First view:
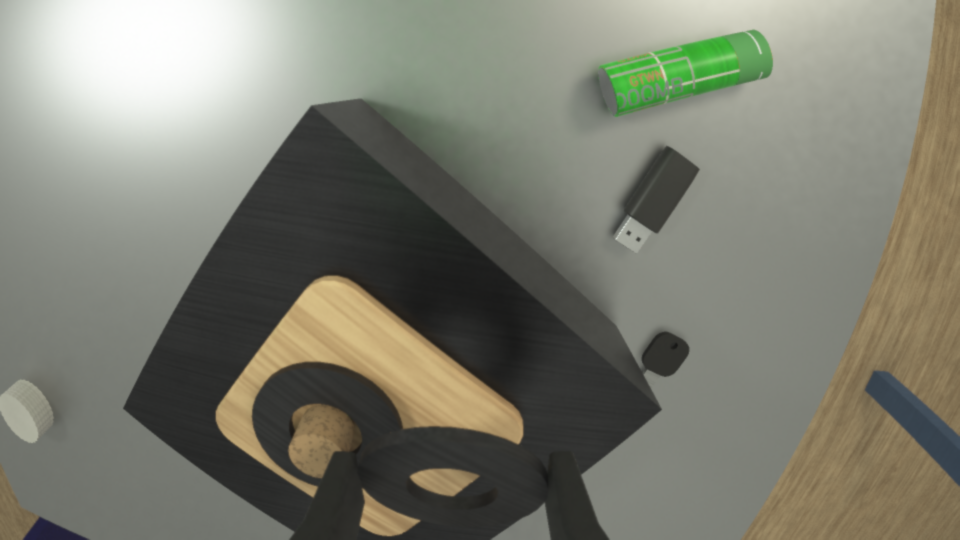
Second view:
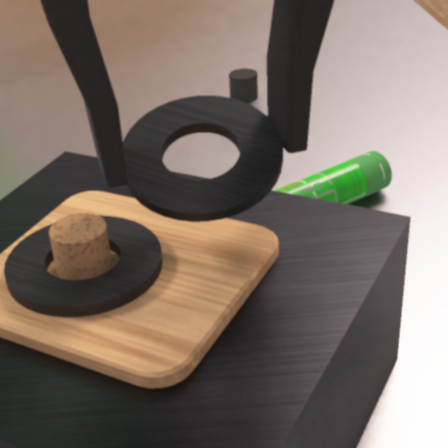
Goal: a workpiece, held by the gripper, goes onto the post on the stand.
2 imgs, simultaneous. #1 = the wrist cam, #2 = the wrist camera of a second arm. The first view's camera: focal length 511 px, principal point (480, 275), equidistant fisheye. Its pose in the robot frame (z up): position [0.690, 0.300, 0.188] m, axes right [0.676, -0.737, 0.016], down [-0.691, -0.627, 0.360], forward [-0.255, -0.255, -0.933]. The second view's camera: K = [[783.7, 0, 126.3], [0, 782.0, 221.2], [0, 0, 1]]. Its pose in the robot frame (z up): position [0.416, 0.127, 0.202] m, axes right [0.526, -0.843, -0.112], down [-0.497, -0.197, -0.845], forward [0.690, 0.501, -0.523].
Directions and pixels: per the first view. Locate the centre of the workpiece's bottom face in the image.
(453, 476)
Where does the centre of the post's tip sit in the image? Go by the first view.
(316, 457)
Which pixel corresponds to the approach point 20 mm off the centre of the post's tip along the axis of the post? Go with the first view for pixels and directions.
(300, 502)
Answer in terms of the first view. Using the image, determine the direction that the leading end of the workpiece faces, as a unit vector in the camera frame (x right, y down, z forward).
[0.07, -0.63, 0.77]
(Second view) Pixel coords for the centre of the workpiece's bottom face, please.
(201, 160)
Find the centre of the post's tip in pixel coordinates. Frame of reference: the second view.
(77, 228)
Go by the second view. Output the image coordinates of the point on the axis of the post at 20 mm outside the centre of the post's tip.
(68, 173)
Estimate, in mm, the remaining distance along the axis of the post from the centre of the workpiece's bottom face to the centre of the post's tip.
13 mm
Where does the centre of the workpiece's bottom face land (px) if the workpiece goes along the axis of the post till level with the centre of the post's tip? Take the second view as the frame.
(203, 194)
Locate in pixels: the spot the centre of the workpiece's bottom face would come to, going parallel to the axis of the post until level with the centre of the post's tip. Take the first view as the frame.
(454, 447)
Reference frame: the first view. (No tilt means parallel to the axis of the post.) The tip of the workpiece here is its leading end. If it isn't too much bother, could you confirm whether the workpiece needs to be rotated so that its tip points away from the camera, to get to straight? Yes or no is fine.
Yes
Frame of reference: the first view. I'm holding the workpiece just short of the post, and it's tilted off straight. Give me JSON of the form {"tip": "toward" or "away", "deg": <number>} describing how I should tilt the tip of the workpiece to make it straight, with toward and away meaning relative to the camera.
{"tip": "away", "deg": 19}
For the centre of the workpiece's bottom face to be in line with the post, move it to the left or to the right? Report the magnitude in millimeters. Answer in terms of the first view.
40 mm left
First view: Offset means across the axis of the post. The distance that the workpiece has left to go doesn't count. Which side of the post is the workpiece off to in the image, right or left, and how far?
Right, 40 mm
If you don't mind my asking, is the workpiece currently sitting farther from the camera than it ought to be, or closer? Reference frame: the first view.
closer
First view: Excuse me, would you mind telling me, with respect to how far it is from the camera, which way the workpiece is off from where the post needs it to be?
Too near the camera
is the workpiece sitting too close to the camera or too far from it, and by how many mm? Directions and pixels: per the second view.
too far from the camera, 12 mm
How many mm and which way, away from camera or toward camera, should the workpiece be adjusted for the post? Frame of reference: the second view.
12 mm toward the camera.
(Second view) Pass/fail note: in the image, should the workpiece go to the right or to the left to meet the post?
To the left
